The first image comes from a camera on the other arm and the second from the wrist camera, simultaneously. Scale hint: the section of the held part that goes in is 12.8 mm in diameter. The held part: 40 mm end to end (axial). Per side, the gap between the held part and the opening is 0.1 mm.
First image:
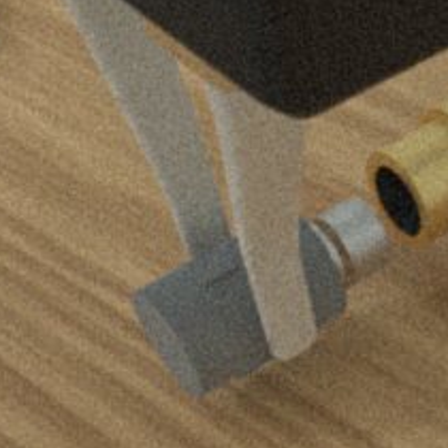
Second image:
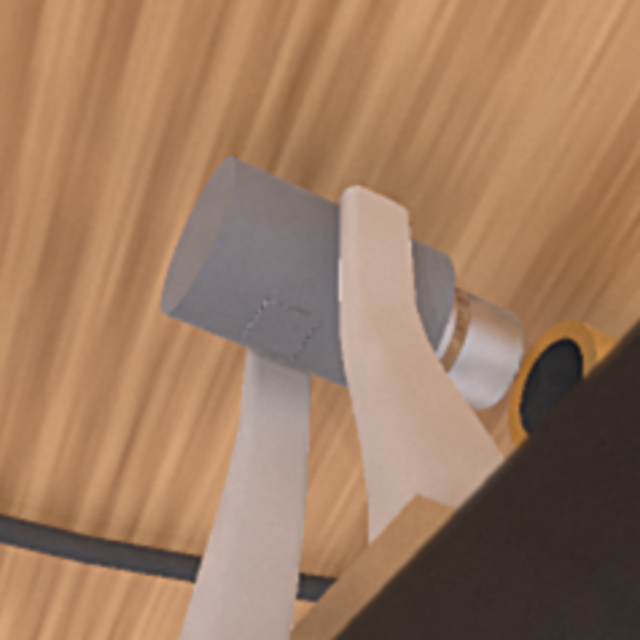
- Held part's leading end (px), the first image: [369, 231]
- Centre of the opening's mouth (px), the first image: [397, 201]
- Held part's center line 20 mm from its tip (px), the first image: [272, 286]
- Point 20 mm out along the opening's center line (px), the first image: [303, 255]
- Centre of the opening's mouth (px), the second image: [550, 387]
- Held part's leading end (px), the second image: [494, 361]
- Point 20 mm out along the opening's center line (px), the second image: [411, 328]
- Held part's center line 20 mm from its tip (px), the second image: [353, 300]
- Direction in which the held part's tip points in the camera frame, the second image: [0.87, 0.40, 0.29]
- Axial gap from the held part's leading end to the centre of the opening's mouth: 0.7 cm
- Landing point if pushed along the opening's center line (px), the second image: [543, 382]
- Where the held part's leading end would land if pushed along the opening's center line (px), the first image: [402, 212]

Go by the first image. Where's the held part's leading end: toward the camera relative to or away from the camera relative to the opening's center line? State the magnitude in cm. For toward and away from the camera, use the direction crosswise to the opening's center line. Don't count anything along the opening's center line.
0.0 cm

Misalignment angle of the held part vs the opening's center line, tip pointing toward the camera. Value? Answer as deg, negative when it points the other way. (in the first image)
0

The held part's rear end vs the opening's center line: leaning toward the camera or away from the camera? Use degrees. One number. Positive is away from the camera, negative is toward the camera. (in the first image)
0

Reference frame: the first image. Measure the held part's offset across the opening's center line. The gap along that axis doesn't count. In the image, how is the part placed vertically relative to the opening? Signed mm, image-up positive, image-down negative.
-2 mm
